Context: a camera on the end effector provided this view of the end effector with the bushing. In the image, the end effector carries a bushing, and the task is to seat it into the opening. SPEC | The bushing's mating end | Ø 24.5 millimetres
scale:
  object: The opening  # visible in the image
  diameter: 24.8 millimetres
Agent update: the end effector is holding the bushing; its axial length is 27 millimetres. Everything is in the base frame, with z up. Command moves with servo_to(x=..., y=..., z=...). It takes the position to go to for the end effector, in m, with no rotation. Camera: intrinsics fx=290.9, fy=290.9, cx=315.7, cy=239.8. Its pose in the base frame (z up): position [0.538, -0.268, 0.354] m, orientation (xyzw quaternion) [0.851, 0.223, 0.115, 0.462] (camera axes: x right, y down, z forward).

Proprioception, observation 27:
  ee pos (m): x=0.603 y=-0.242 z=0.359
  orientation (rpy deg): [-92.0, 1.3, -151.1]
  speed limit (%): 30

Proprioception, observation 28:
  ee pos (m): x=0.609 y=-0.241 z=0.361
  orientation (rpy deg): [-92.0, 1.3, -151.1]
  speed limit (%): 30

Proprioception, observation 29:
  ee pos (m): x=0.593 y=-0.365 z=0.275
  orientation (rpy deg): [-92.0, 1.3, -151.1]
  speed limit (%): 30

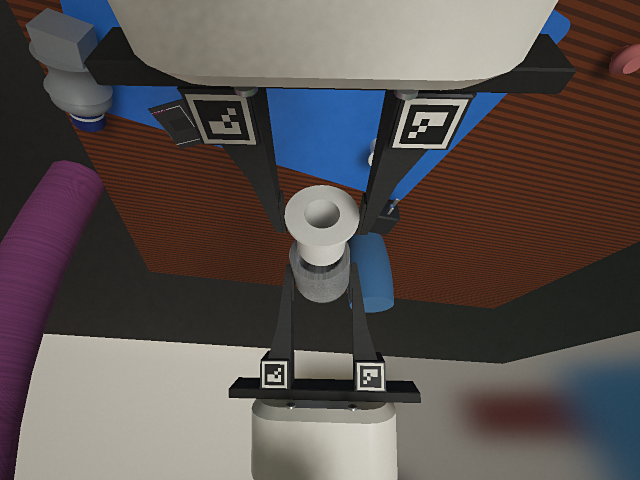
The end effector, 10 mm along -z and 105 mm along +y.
servo_to(x=0.593, y=-0.260, z=0.265)
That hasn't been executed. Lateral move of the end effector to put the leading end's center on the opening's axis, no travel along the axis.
servo_to(x=0.592, y=-0.366, z=0.272)
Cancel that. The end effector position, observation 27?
x=0.603 y=-0.242 z=0.359
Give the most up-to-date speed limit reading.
30%
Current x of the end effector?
0.593 m
